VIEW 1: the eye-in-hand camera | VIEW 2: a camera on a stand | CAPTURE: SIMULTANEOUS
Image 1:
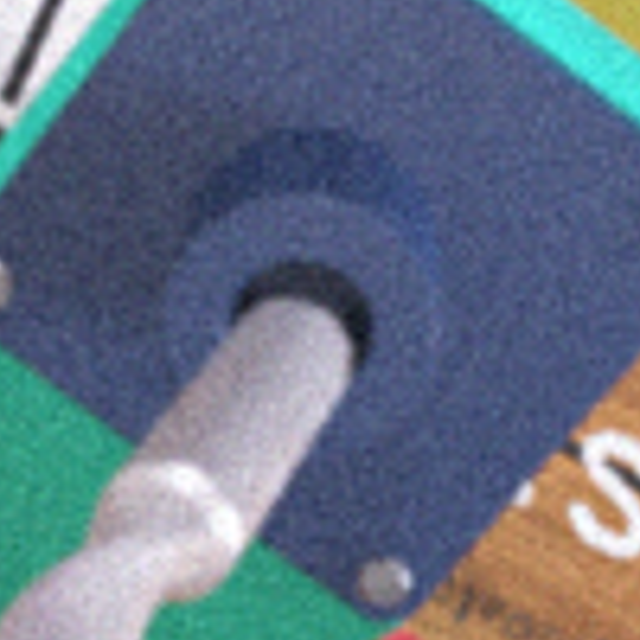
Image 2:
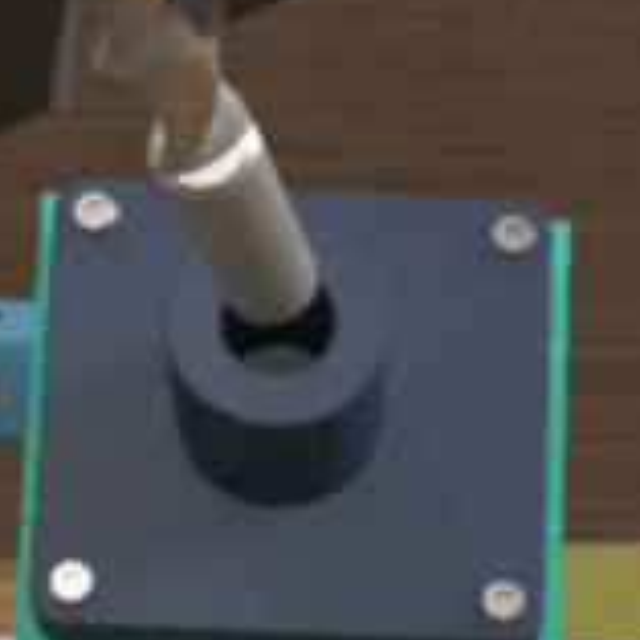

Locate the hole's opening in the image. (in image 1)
(298, 331)

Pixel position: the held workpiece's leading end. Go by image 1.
(292, 353)

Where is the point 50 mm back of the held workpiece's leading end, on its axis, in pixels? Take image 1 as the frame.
(151, 552)

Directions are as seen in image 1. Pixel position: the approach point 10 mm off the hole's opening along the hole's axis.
(293, 362)

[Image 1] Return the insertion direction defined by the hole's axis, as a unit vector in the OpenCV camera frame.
[0.13, -0.26, 0.96]

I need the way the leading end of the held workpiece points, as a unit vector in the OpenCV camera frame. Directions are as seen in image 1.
[0.30, -0.26, 0.92]

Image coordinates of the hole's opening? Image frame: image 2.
(276, 320)

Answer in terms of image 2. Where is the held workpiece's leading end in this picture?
(270, 280)

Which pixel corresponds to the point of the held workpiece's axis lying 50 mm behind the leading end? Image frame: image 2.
(196, 132)

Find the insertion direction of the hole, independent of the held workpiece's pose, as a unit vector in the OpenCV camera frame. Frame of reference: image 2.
[-0.09, 0.23, 0.97]

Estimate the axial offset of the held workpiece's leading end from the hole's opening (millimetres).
10.3 mm

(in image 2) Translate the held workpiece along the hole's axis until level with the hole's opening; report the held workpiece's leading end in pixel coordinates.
(271, 314)

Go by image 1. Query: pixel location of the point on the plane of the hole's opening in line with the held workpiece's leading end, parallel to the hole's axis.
(297, 321)

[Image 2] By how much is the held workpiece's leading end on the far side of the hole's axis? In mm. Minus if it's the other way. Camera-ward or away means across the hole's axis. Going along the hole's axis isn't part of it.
+0.8

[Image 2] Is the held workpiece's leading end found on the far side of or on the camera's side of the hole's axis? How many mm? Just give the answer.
Far side, 0.8 mm

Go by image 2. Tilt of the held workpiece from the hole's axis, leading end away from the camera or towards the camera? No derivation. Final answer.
Away

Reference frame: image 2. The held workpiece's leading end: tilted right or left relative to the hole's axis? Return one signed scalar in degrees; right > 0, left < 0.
+8

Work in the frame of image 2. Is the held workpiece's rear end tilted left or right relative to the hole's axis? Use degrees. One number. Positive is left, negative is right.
+8

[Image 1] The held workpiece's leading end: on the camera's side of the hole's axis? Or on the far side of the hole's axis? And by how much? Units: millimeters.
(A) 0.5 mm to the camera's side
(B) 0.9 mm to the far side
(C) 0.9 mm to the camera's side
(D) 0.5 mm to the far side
C

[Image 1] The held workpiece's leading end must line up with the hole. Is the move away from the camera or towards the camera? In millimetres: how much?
Away, 0.9 mm
